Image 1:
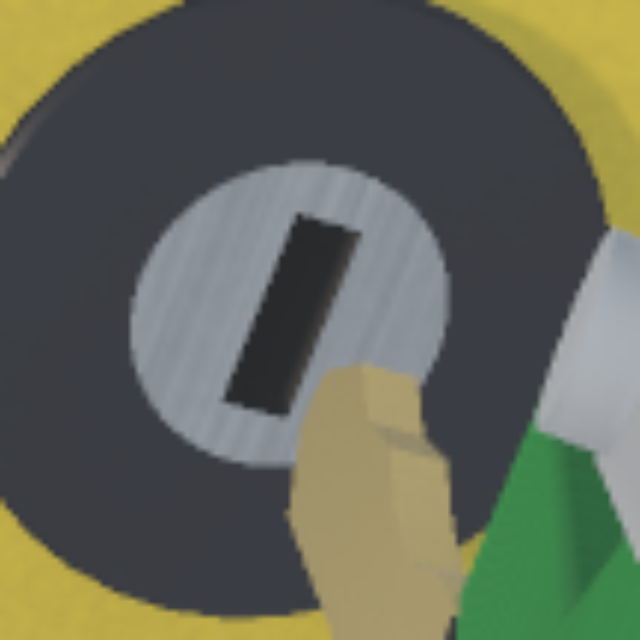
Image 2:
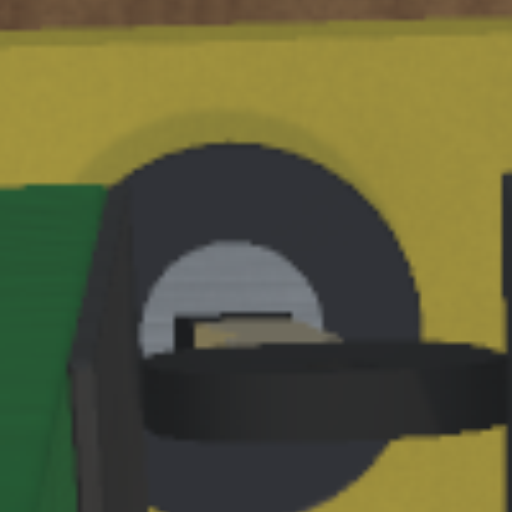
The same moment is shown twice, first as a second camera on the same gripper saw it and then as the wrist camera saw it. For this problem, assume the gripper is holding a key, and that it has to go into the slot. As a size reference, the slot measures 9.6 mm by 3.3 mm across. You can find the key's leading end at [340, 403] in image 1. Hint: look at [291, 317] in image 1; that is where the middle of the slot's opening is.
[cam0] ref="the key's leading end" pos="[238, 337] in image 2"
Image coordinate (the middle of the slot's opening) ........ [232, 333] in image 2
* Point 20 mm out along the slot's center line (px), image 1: [416, 506]
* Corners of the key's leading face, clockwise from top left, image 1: [325, 370], [380, 385], [355, 435], [301, 421]
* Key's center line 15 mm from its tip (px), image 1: [422, 599]
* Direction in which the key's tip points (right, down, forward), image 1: [-0.26, -0.53, 0.81]
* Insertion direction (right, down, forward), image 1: [-0.31, -0.41, 0.86]
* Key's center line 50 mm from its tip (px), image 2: [351, 405]
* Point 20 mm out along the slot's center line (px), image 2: [227, 355]
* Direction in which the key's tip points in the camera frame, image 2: [-0.13, 0.09, 0.99]
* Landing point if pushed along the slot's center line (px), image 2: [239, 329]
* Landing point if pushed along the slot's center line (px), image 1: [292, 330]
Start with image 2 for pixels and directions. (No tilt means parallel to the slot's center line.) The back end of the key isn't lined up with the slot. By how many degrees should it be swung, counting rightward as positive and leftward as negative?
-8°
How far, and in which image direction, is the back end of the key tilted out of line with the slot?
8° to the right
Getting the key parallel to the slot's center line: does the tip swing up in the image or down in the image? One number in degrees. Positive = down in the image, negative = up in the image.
0
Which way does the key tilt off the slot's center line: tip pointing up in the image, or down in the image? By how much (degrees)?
0 degrees
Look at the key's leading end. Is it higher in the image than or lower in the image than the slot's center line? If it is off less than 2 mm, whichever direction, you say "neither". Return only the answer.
neither
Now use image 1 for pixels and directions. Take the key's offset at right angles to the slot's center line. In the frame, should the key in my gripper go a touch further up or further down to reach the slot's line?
up
